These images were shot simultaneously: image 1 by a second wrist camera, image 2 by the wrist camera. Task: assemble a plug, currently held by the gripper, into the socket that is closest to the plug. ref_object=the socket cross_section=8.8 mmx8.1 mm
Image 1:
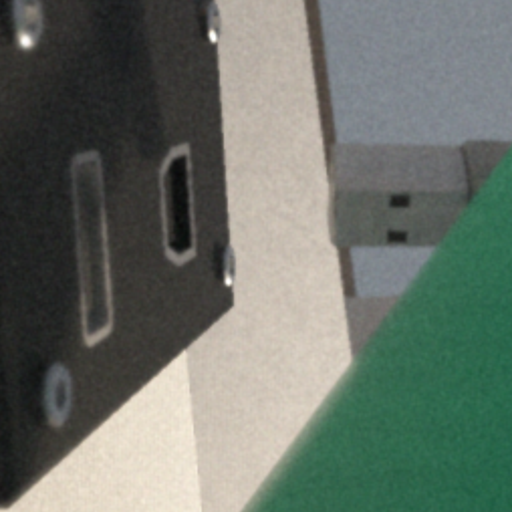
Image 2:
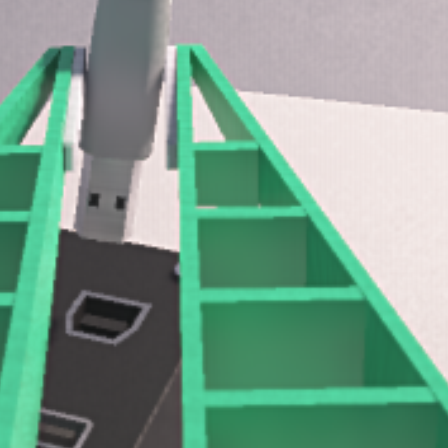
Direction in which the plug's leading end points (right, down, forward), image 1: [-0.97, -0.01, -0.25]
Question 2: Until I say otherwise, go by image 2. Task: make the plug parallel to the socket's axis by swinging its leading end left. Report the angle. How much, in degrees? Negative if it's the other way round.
-9
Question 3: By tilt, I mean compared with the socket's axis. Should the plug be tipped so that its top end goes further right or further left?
left
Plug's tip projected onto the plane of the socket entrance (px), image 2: (104, 317)
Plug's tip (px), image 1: (331, 200)
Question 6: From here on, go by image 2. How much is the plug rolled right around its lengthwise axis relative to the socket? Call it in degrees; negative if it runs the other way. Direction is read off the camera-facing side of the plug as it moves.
20
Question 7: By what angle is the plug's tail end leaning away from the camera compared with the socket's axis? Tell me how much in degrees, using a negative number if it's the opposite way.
10
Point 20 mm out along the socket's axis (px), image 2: (101, 190)
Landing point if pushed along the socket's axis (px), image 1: (177, 206)
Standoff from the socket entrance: 14 mm
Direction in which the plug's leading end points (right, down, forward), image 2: [-0.14, 0.98, 0.13]
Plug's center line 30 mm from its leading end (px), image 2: (132, 17)
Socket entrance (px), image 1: (177, 206)
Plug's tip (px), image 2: (102, 231)
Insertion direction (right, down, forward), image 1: [-1.00, 0.04, -0.03]
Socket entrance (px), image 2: (104, 318)
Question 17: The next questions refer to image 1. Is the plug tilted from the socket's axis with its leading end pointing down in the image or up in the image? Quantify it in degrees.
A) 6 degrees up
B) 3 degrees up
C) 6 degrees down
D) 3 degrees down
B
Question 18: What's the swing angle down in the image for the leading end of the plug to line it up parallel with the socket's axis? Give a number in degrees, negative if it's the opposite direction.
3
